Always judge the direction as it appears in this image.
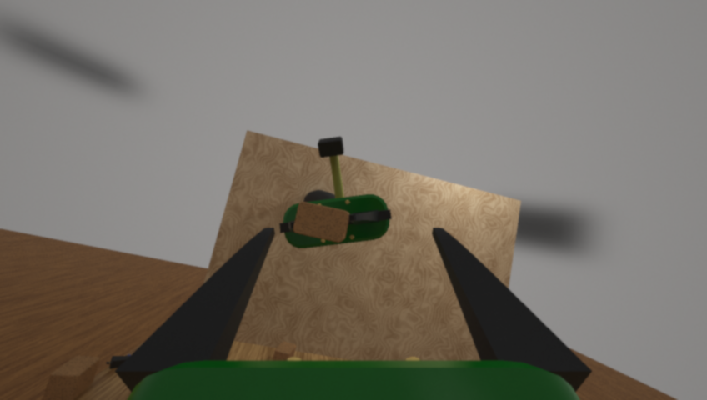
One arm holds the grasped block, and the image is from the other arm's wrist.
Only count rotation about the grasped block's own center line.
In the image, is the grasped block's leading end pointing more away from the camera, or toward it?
Toward
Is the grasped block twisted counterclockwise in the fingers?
No
